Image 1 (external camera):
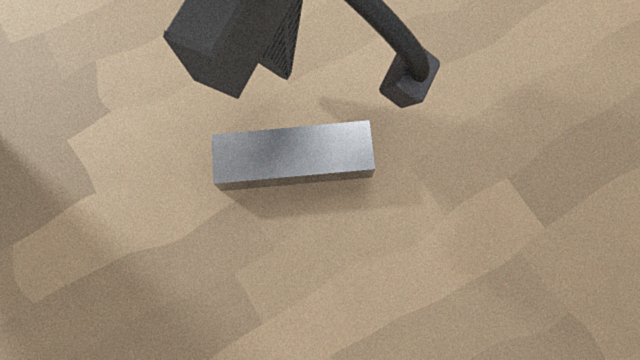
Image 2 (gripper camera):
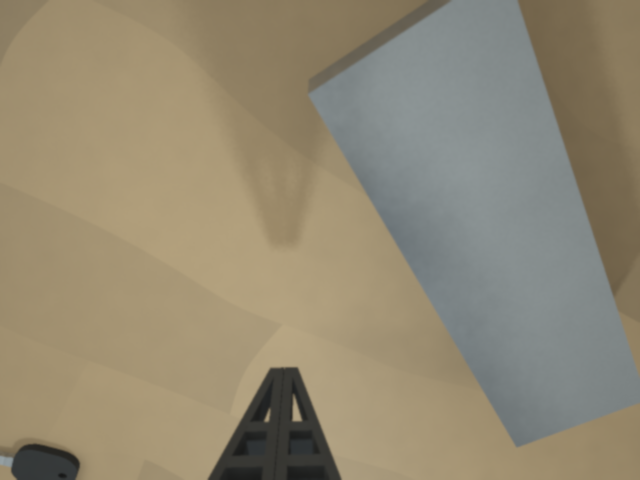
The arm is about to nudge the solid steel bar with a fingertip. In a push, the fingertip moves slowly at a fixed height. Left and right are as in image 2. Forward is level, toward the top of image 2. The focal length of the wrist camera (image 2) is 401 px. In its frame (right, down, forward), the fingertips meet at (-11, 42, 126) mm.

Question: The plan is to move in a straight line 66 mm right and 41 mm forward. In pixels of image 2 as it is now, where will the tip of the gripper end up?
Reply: (522, 261)

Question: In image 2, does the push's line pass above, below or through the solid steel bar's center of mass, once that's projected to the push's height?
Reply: Through it

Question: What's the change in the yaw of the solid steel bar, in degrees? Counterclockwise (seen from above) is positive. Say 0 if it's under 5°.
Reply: 0

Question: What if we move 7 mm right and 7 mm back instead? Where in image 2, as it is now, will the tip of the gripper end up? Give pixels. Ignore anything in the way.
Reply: (308, 389)

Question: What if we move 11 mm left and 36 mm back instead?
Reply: (258, 448)
